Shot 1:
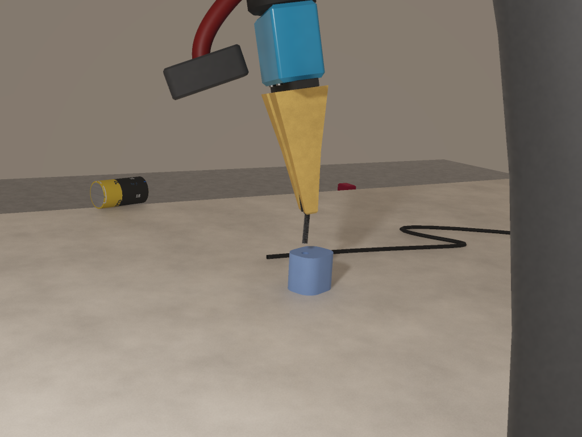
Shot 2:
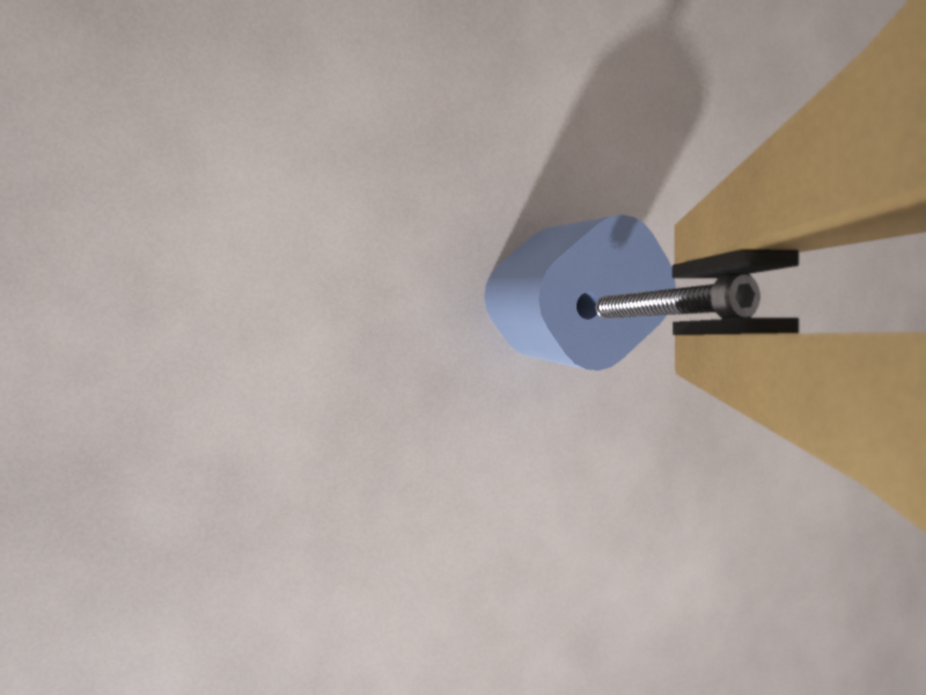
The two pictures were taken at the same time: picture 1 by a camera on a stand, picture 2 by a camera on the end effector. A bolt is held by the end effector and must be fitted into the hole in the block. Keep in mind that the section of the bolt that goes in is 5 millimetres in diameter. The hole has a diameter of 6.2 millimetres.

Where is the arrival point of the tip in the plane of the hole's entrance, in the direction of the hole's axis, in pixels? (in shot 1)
x=304, y=253
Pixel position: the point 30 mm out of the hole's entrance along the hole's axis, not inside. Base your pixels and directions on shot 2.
x=676, y=310
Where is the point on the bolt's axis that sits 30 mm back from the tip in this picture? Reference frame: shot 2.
x=710, y=298
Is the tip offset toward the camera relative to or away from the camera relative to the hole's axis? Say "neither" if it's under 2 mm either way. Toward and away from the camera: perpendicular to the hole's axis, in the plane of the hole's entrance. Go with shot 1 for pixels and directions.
neither
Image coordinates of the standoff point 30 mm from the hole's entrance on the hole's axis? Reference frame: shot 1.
x=307, y=217
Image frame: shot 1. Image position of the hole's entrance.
x=305, y=253
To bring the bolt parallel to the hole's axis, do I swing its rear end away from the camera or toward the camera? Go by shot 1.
Toward
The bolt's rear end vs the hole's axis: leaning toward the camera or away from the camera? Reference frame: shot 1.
Away
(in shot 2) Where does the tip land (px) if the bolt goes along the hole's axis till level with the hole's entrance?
x=584, y=306
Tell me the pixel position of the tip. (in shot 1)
x=304, y=243
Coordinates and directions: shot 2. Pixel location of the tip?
x=604, y=307
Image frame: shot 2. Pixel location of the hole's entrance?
x=588, y=305
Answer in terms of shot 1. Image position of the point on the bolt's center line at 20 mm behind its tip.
x=306, y=218
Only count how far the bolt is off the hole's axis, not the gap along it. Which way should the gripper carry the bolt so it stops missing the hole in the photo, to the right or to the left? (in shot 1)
It should carry it to the right.
